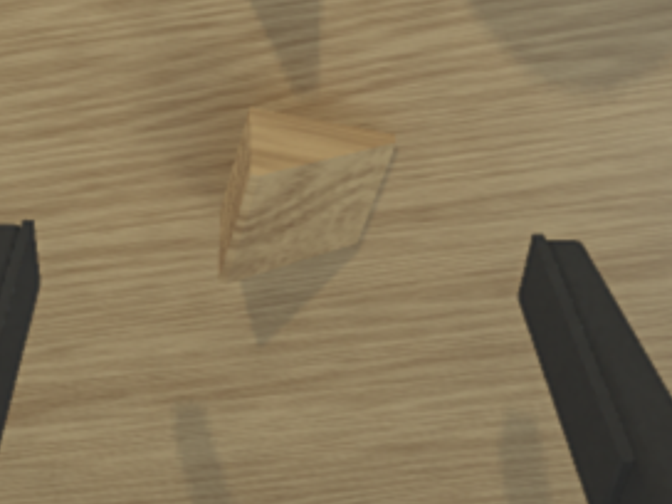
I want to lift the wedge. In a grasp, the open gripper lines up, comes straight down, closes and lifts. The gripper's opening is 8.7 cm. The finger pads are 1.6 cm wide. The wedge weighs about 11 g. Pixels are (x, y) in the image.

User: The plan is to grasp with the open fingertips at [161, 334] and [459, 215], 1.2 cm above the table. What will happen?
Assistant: It slips out of the fingers as they lift.
